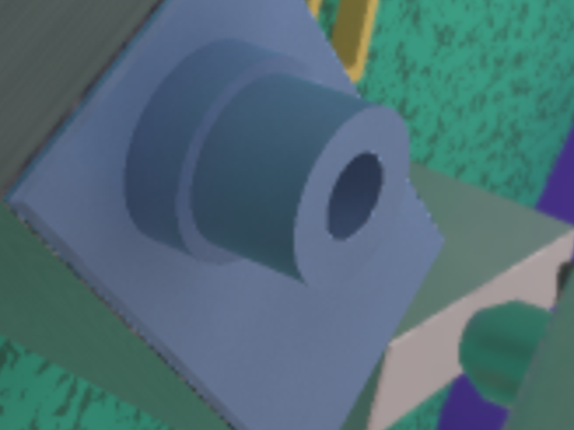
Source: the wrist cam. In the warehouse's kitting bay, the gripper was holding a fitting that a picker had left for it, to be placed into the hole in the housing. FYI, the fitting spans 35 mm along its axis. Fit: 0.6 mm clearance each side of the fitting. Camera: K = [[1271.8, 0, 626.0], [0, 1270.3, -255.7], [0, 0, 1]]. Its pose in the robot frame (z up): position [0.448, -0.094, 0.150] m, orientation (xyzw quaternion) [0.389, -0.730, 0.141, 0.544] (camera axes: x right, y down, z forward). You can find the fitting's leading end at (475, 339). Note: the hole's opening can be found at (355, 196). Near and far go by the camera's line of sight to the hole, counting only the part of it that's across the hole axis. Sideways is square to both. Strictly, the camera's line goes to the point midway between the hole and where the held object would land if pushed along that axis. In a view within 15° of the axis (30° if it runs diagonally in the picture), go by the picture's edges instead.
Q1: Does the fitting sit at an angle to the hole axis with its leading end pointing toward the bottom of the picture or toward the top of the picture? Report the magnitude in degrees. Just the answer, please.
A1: 2 degrees down

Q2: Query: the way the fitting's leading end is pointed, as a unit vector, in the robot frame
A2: [-0.18, 0.02, -0.98]

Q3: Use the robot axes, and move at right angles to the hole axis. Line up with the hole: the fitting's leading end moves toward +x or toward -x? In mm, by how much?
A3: 12.6 mm -x
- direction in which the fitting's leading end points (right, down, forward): [-0.88, -0.07, 0.47]
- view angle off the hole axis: 58 degrees
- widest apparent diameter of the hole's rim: 93 px
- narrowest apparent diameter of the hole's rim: 45 px

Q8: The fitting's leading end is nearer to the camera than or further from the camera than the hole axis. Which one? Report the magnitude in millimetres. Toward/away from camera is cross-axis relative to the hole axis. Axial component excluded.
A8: 15.9 mm nearer

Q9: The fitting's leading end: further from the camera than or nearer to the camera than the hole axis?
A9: nearer
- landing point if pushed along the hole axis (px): (245, 243)
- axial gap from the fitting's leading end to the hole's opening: 27.8 mm
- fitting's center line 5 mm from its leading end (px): (521, 355)

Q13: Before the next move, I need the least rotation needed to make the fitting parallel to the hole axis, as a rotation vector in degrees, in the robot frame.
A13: [-1, -5, 0]
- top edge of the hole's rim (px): (373, 153)
